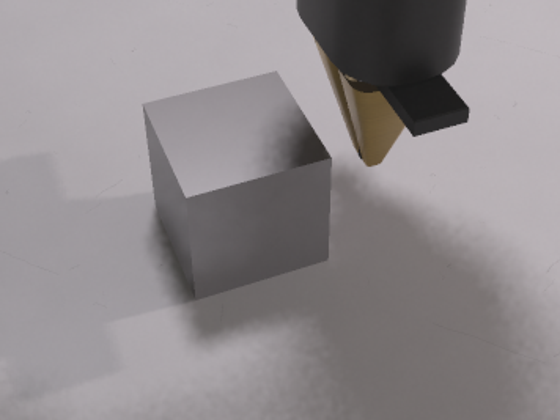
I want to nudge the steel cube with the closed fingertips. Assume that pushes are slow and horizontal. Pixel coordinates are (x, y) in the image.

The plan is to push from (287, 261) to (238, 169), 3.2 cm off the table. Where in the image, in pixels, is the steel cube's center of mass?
(237, 183)

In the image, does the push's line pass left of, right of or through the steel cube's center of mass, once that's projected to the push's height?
Through it

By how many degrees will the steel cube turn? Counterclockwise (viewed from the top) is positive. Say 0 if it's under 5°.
0
